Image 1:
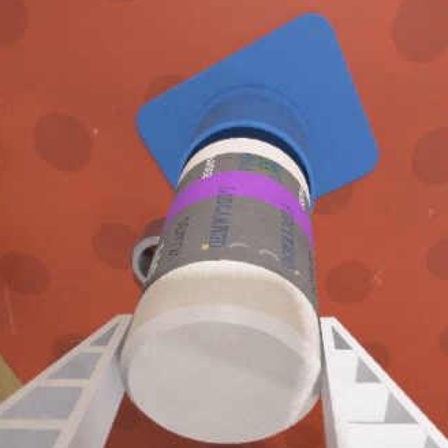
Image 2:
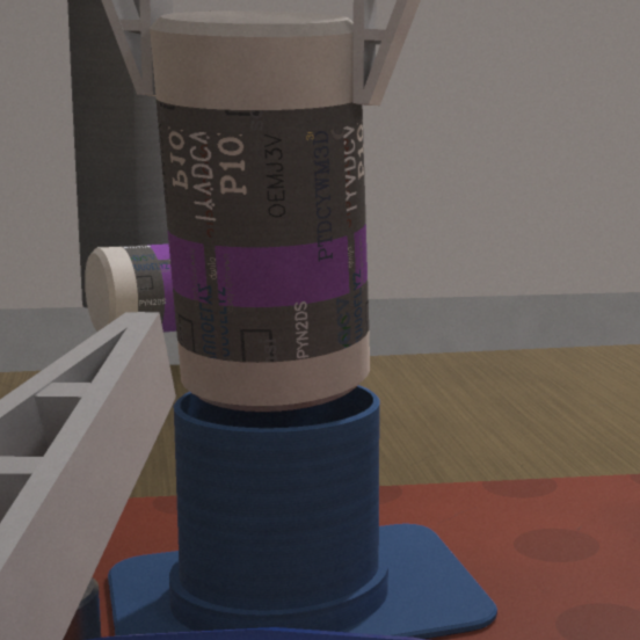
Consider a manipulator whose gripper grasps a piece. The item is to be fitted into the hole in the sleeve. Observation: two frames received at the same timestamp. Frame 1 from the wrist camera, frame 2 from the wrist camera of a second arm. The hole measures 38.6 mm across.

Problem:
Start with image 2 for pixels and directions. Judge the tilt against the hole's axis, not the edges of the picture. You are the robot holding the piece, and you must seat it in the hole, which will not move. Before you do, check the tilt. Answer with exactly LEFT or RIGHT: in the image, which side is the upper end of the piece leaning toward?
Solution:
LEFT
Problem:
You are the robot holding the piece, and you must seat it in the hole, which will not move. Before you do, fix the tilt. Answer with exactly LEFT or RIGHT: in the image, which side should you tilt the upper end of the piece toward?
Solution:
RIGHT
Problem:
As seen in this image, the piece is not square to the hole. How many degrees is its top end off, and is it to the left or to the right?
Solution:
2.3 degrees, to the left
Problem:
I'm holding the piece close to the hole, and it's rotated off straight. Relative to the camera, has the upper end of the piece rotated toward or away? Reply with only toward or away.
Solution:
toward
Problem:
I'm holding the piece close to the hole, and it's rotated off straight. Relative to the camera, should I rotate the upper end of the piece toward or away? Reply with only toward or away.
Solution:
away
